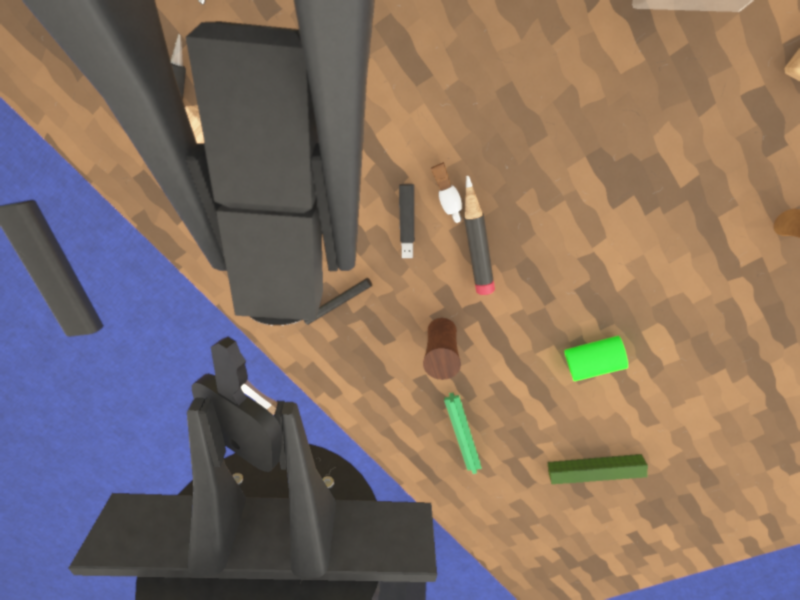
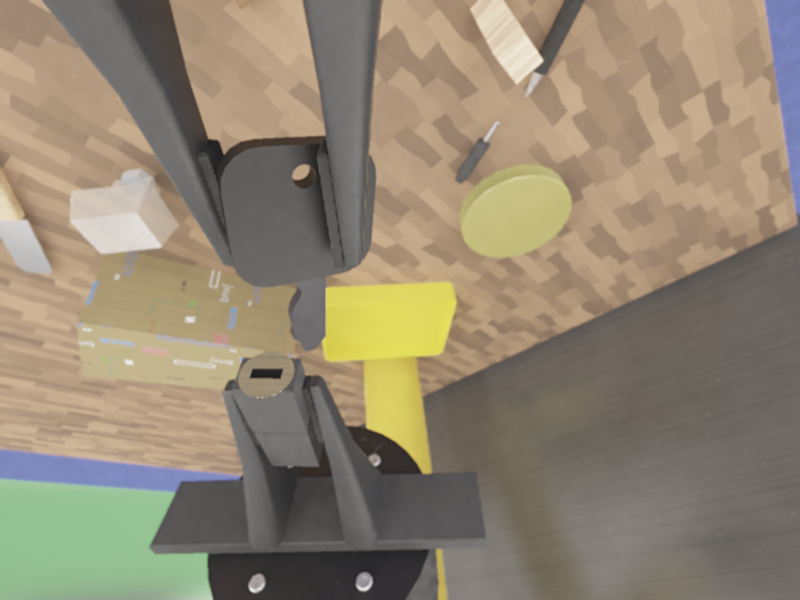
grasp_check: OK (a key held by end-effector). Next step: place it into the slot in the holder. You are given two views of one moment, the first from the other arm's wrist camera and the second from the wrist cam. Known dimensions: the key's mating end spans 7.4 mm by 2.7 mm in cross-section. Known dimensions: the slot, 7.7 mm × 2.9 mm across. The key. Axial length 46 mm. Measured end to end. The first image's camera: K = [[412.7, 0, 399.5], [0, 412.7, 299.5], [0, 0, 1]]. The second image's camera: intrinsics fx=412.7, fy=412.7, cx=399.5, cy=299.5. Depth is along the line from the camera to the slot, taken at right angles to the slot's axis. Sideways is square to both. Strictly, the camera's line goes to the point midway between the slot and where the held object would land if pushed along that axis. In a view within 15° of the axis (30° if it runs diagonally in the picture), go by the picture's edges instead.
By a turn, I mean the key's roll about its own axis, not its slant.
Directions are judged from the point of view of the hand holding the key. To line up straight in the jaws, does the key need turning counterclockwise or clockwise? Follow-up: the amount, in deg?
Clockwise, 29 degrees
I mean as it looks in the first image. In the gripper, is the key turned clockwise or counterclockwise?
Clockwise
